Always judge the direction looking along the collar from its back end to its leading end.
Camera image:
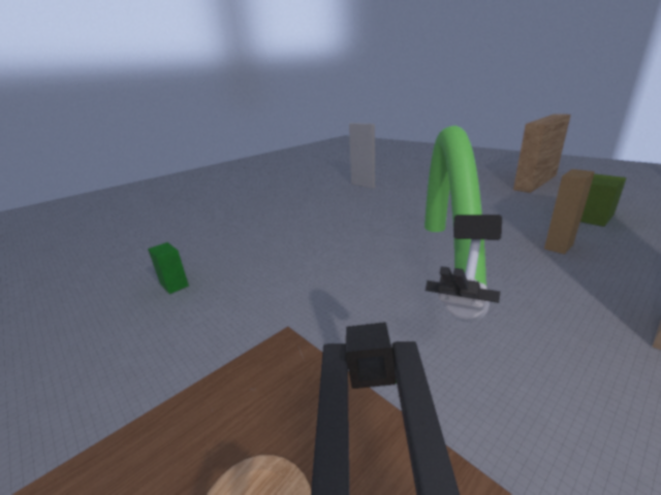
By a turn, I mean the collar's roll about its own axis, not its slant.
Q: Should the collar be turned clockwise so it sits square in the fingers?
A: Yes
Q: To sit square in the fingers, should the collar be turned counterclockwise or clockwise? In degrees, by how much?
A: Clockwise, 5.3°
